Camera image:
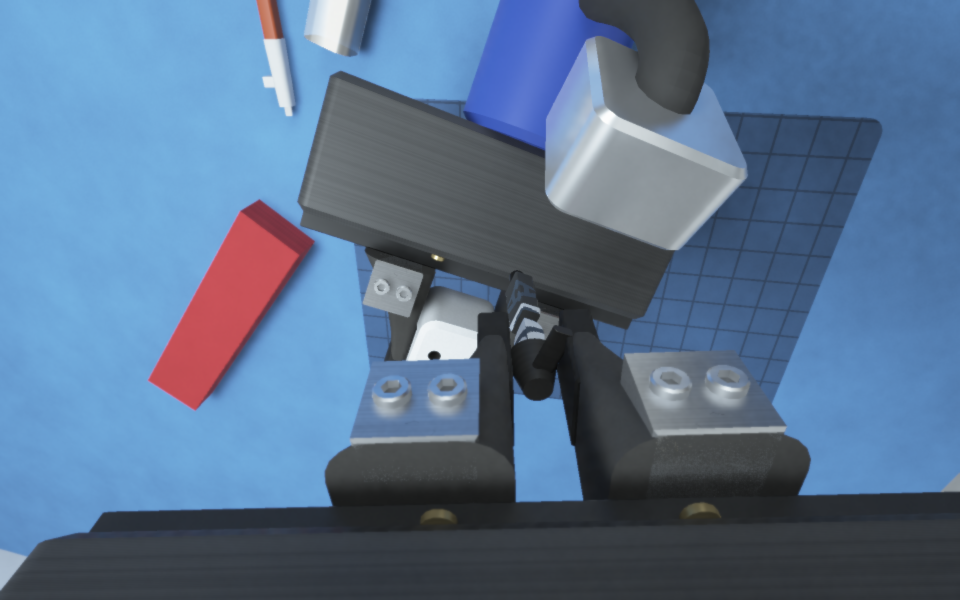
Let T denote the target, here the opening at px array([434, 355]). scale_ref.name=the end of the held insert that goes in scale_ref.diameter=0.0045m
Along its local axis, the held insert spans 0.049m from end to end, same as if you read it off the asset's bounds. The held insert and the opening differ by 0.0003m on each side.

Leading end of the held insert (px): (516, 276)
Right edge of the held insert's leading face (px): (524, 276)
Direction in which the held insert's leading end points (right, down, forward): [-0.03, -0.54, 0.84]
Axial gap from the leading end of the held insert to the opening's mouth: 20.1 mm
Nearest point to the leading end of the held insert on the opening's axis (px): (431, 392)
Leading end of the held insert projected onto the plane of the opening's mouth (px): (511, 246)

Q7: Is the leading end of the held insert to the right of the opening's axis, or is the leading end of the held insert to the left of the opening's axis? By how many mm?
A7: Right, 28.1 mm

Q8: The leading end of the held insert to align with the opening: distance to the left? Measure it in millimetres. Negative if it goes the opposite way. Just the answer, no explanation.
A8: 28.1

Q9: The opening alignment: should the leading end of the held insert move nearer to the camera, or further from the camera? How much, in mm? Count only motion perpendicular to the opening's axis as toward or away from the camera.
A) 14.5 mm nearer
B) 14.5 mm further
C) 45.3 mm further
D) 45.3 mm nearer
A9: C

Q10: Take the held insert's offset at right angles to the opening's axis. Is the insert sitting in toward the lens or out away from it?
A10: in
